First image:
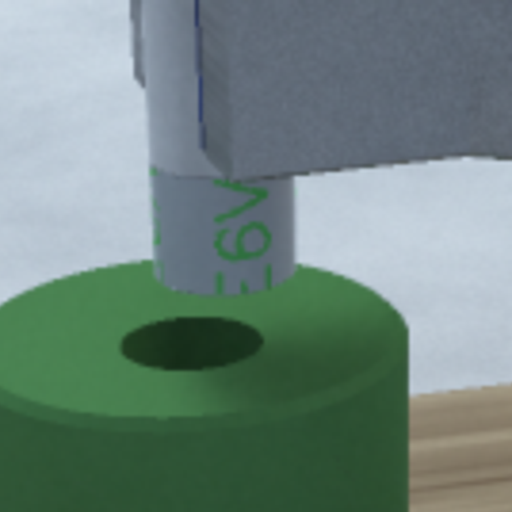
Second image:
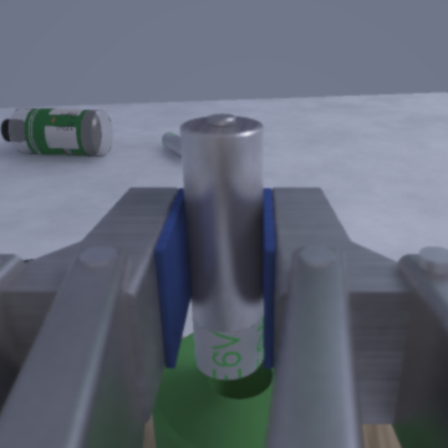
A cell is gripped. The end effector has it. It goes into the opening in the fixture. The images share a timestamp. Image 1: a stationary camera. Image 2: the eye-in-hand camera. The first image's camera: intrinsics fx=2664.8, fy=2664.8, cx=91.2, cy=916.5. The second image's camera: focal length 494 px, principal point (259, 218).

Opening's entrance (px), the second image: (240, 374)
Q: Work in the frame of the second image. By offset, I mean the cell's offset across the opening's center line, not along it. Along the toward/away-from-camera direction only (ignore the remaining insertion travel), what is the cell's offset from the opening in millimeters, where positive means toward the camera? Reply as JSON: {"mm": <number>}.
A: {"mm": 3.2}
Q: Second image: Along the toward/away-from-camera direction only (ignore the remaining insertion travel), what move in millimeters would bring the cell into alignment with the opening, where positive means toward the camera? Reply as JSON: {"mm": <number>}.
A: {"mm": -3.2}
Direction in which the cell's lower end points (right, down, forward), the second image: [0.00, 0.91, 0.41]
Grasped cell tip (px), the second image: (229, 357)
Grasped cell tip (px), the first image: (225, 272)
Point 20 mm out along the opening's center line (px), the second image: (238, 299)
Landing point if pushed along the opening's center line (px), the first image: (228, 345)
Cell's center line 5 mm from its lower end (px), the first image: (223, 224)
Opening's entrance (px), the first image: (191, 343)
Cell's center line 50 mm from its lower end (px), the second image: (221, 123)
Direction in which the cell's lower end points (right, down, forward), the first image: [0.06, 0.83, 0.55]
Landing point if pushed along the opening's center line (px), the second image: (229, 385)
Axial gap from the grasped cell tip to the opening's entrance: 7.7 mm
